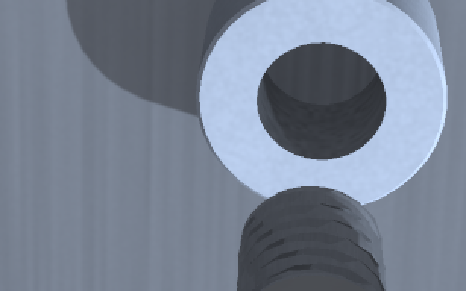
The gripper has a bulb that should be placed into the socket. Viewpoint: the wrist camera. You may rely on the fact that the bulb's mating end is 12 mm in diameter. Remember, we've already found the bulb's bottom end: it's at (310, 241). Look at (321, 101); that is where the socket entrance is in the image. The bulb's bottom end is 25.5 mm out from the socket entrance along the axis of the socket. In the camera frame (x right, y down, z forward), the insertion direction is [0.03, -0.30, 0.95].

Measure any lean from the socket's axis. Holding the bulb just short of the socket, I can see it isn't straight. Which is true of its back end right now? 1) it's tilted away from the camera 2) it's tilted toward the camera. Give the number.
1
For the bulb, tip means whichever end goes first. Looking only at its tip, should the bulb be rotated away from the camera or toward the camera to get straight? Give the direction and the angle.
Away from the camera, 5°
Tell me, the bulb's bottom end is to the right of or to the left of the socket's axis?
left
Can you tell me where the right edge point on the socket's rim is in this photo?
(386, 103)
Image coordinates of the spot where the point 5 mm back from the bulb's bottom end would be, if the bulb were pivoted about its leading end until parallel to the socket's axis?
(309, 275)
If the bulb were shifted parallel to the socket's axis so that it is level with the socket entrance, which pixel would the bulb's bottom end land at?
(312, 101)
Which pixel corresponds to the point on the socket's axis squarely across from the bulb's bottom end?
(319, 242)
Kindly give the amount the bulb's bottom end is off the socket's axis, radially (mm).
1
